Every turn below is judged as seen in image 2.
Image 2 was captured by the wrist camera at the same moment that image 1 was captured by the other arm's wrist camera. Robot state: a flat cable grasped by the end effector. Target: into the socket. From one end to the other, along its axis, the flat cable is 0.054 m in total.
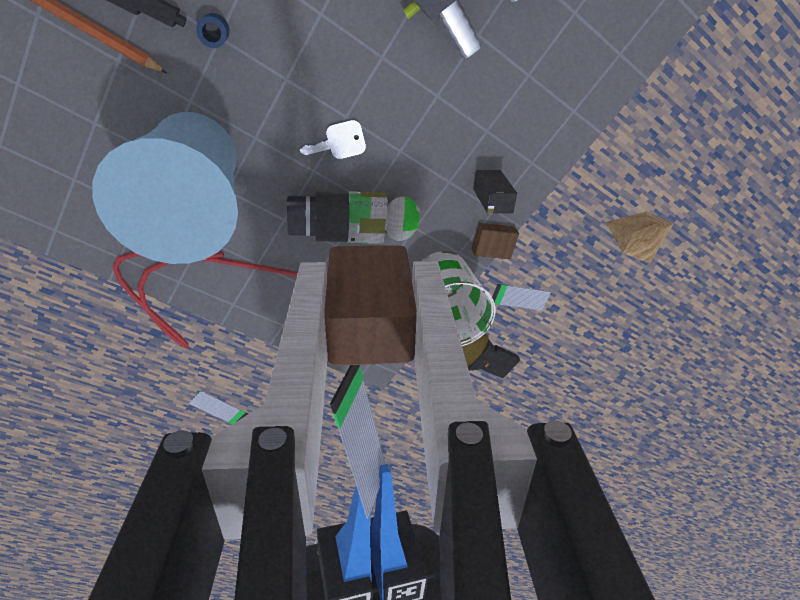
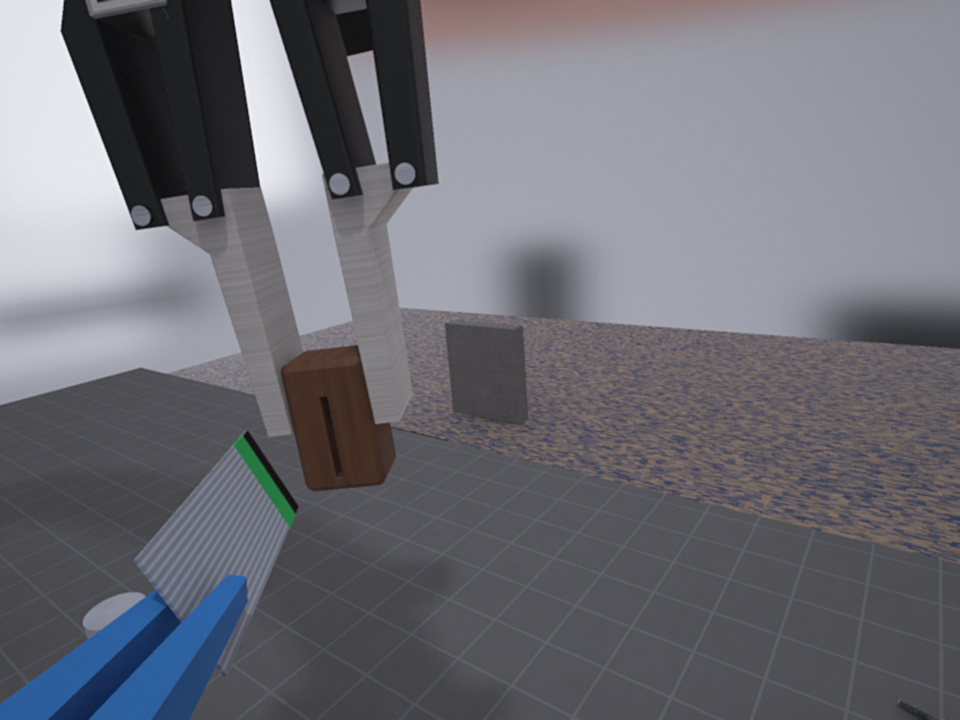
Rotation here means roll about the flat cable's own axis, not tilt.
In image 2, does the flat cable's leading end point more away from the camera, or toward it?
Away
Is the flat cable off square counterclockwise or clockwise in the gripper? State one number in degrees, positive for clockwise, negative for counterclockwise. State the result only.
-32
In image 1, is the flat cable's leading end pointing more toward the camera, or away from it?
Toward
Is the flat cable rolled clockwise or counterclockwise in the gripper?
Counterclockwise
